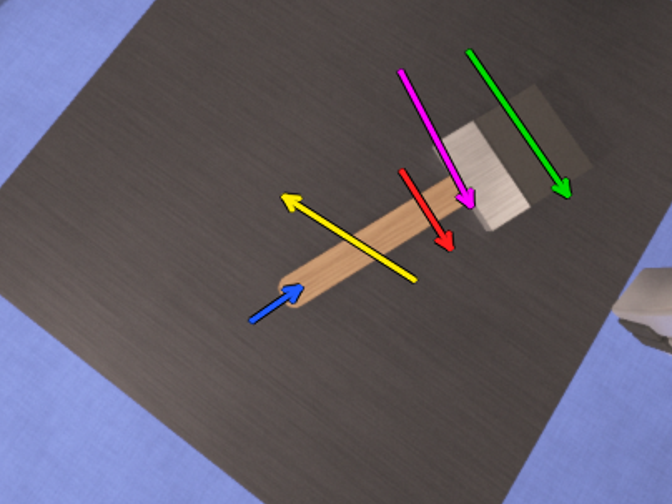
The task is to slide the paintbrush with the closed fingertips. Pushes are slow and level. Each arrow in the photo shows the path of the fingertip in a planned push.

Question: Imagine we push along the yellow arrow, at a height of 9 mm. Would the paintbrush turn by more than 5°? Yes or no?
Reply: Yes

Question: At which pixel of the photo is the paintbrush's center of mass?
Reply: [461, 187]

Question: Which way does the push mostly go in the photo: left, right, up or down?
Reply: left

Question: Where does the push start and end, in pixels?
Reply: From [414, 279] to [284, 196]
